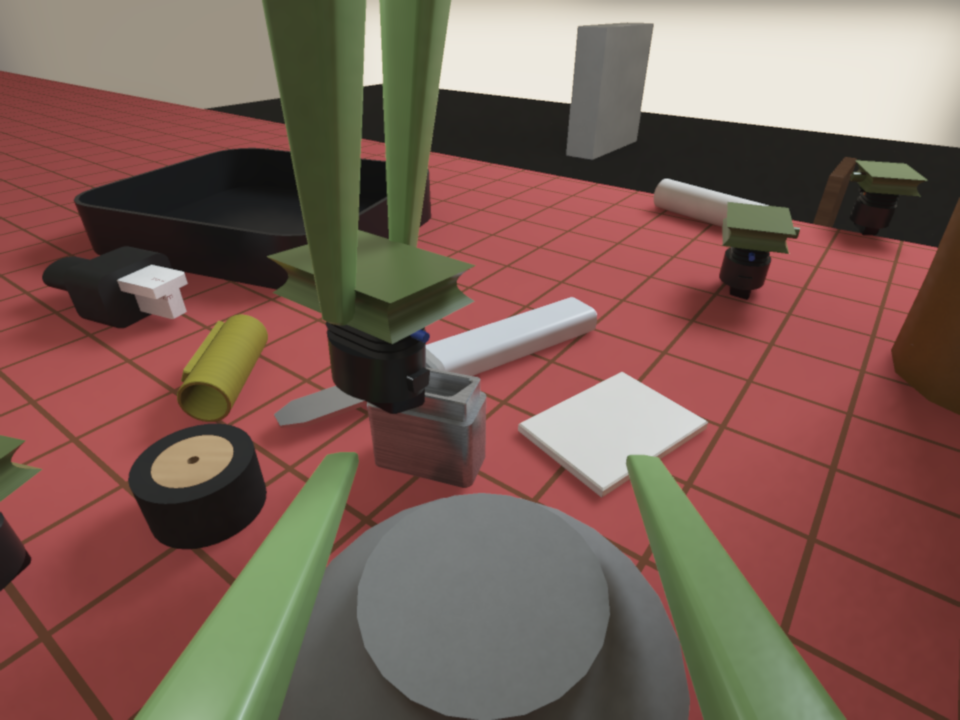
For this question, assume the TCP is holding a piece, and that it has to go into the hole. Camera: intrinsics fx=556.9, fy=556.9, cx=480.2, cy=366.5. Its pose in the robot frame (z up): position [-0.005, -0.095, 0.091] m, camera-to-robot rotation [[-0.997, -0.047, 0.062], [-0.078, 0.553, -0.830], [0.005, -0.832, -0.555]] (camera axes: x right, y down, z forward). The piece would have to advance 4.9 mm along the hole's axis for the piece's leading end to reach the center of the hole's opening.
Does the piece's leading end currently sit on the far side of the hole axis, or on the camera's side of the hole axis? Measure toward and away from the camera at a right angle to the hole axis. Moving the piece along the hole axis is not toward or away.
Camera's side
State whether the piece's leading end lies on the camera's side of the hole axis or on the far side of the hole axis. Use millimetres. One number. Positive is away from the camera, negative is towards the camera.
-12.2
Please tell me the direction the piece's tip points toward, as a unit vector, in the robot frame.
[0.03, 0.06, -1.00]
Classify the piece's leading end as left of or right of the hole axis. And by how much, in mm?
14.2 mm left
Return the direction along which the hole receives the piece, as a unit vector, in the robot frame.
[0.00, 0.00, -1.00]
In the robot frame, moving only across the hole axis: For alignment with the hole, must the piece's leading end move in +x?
No
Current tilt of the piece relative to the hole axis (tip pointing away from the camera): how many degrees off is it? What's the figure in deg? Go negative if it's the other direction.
-3
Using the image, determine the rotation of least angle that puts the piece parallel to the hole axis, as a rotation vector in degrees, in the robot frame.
[-3, 2, 0]
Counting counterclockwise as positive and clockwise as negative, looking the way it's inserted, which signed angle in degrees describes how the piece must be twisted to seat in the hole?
18°
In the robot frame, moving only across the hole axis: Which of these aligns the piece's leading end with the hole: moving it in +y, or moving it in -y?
-y
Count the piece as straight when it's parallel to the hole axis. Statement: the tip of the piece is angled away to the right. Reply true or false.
false
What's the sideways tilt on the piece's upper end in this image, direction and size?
Right, 3°
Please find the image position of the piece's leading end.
(379, 395)
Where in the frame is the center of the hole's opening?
(425, 380)
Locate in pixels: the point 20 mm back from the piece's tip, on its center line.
(376, 334)
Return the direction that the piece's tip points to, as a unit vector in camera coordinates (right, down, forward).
[-0.04, 0.86, 0.51]
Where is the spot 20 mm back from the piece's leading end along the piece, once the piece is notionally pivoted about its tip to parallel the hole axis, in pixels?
(372, 336)
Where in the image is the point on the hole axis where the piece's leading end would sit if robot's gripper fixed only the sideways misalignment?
(425, 367)
